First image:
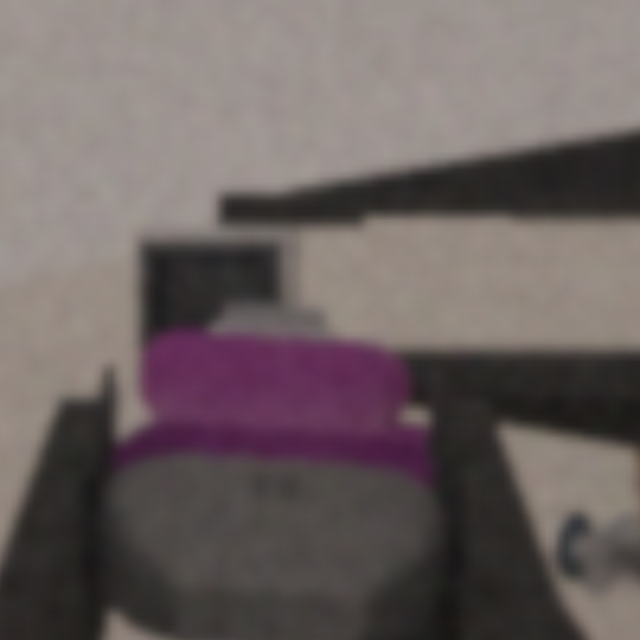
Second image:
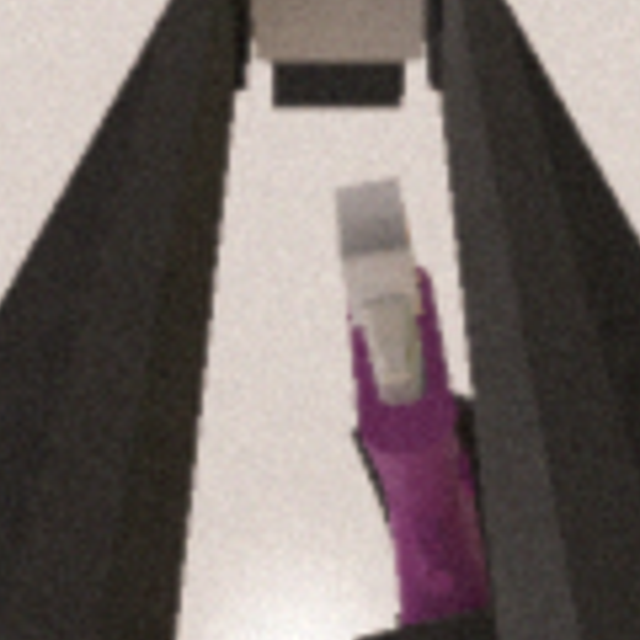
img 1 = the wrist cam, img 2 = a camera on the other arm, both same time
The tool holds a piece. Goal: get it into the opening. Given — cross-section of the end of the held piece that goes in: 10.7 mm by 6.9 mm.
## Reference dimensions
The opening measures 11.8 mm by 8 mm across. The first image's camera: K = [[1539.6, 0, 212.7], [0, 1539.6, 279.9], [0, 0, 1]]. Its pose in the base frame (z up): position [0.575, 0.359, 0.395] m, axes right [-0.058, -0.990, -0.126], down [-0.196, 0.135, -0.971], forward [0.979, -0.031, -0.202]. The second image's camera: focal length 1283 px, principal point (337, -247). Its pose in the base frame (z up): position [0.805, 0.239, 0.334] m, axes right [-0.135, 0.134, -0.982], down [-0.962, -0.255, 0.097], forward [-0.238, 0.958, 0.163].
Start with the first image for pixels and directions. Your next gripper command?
Tilt the piece's rear end 10.0 degrees up in the image, pivoting on its tip. Turn it 3.5 degrees counterclockwise, as seen from its rear end. Shift the piece 7.3 mm left and 3.2 mm up in the image. Then slide it straight in.
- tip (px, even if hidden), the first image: (272, 336)
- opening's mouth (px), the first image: (210, 296)
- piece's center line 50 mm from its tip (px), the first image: (272, 520)
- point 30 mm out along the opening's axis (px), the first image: (190, 319)
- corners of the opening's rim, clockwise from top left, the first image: (157, 260), (262, 261), (262, 332), (158, 331)
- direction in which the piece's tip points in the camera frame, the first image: [0.04, -0.23, 0.97]
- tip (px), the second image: (369, 215)
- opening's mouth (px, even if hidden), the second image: (337, 60)
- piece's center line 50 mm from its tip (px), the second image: (444, 579)
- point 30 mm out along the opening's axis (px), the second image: (337, 296)
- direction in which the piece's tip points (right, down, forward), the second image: [-0.17, -0.93, -0.33]
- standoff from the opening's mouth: 13.0 mm
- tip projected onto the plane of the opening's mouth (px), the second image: (371, 104)
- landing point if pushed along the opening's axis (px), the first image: (274, 324)
